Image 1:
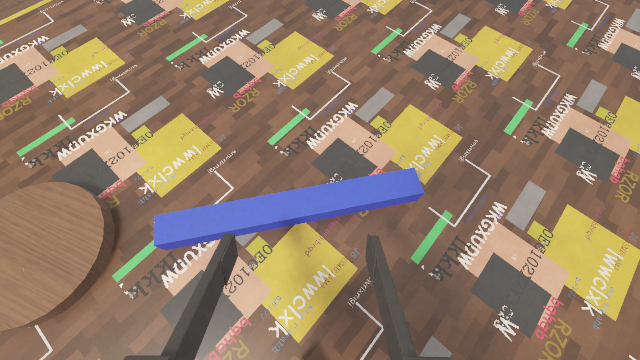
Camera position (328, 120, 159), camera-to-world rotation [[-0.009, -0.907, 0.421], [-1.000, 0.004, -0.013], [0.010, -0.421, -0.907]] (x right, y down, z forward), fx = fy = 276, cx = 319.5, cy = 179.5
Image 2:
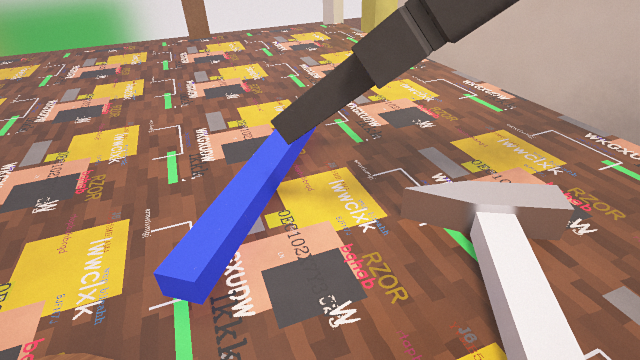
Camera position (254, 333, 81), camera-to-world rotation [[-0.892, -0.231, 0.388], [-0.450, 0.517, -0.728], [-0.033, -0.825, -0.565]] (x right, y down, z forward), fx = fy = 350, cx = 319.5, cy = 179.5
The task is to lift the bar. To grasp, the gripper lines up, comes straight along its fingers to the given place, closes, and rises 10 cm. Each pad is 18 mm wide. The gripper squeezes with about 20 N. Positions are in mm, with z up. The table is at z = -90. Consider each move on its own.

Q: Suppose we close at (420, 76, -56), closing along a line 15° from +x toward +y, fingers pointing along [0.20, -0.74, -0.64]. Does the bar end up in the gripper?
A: No.

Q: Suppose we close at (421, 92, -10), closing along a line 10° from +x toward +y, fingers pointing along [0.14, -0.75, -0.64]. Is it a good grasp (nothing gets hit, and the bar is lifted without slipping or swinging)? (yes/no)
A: no

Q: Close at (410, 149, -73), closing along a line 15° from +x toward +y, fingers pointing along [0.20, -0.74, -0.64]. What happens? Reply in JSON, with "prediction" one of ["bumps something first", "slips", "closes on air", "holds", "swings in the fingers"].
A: {"prediction": "holds"}

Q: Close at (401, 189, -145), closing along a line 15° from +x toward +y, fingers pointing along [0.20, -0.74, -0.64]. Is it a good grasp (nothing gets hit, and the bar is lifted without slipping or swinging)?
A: No

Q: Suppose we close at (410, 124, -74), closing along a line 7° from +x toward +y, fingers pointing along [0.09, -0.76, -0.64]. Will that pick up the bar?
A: Yes
